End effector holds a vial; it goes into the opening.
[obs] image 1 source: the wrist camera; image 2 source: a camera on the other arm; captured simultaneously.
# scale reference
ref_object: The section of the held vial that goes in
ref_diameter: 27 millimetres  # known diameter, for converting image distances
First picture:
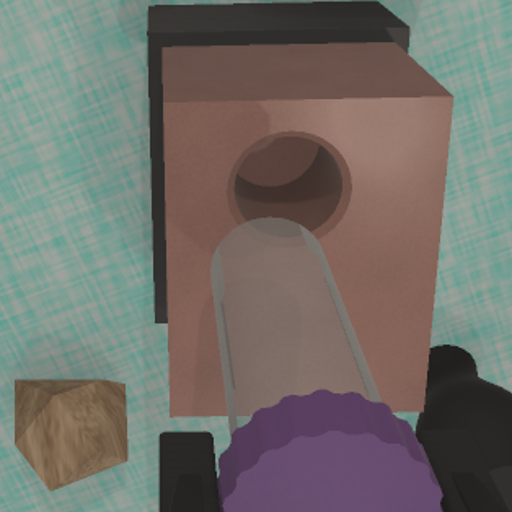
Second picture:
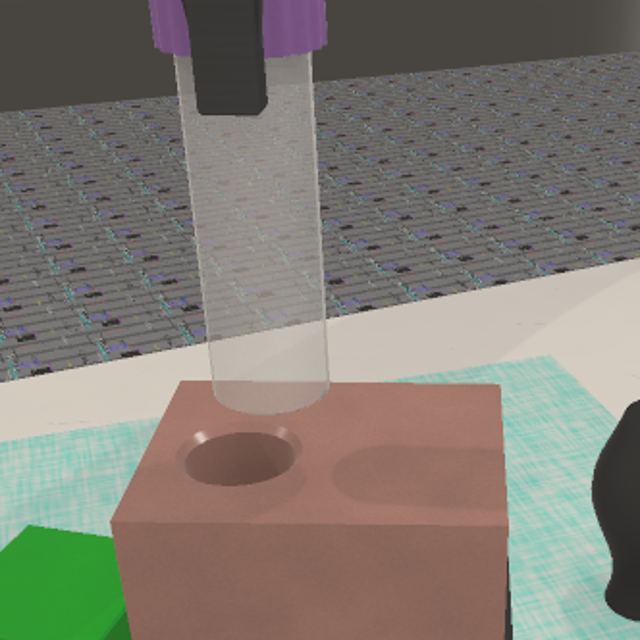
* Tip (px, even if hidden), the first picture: (267, 268)
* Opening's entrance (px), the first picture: (289, 190)
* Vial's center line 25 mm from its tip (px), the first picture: (280, 319)
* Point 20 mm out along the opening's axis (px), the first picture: (300, 221)
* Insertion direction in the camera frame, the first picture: [-0.01, -0.37, 0.93]
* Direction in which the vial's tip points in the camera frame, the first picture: [-0.01, -0.37, 0.93]
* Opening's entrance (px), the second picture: (239, 452)
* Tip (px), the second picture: (272, 390)
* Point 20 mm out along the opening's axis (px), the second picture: (232, 381)
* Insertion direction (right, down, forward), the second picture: [-0.02, 0.86, 0.50]
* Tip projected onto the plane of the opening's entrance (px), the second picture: (279, 468)
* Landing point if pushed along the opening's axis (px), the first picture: (258, 231)
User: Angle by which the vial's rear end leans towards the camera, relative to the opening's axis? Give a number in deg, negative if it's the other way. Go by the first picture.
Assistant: 0
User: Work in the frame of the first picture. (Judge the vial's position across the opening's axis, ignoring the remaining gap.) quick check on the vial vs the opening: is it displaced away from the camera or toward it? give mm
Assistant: away from the camera, 8.4 mm
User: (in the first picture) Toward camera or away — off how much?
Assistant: 8.4 mm away from the camera.
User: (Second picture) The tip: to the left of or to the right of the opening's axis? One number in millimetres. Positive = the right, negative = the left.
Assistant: 9.2
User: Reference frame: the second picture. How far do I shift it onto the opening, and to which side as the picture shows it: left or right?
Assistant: 9.2 mm to the left
